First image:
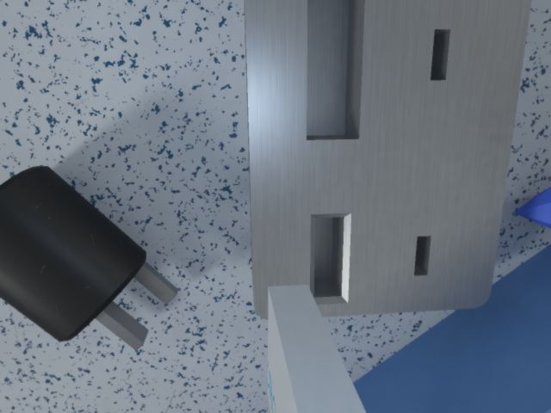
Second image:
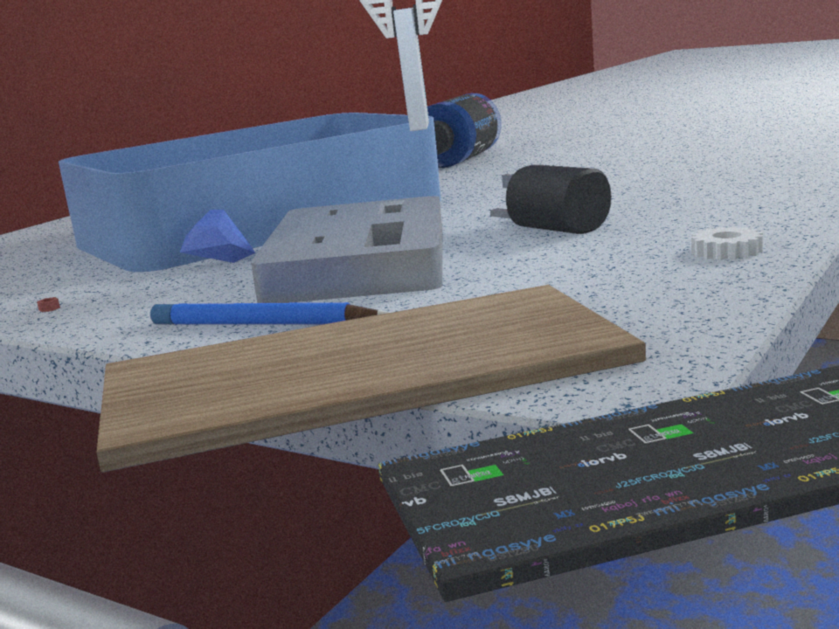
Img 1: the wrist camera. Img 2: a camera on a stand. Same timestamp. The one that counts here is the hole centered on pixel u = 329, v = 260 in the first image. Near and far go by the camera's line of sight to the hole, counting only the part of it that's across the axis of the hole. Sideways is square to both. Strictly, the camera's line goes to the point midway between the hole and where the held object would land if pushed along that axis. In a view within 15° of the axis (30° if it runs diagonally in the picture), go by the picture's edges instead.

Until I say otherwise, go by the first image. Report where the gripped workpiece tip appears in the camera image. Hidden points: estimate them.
[286, 340]
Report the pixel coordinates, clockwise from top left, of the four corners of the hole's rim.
[316, 219], [345, 218], [342, 298], [315, 300]
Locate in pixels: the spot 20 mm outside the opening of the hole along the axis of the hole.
[344, 284]
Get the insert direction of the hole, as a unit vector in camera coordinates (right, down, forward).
[-0.09, -0.25, 0.96]
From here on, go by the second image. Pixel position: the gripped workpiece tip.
[419, 127]
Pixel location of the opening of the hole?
[391, 206]
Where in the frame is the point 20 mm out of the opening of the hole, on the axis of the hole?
[387, 173]
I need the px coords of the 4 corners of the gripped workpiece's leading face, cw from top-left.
[413, 124], [428, 123], [426, 129], [411, 131]
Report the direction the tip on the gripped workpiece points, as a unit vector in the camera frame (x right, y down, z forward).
[0.13, 0.94, 0.30]
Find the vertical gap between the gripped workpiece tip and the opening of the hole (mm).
44.2 mm
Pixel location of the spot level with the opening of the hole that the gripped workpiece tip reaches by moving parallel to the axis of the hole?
[427, 202]
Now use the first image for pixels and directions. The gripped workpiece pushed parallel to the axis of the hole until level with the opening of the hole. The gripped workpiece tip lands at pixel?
[272, 268]
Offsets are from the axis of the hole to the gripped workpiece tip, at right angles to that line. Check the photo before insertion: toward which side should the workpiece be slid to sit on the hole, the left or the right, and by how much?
The right, 20.5 mm
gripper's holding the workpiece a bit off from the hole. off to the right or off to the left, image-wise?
to the left
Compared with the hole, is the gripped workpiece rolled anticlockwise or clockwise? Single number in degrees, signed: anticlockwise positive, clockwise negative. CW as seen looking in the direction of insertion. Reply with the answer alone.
-1.2
